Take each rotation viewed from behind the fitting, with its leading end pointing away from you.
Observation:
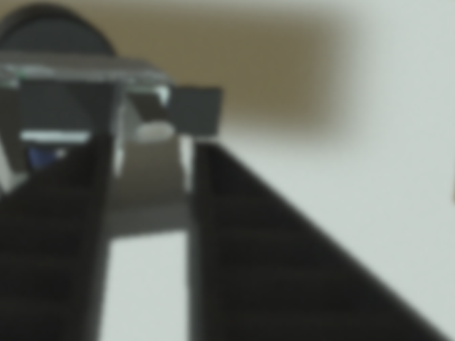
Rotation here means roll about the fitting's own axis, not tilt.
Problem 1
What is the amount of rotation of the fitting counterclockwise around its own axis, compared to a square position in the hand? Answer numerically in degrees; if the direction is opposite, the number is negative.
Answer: 11
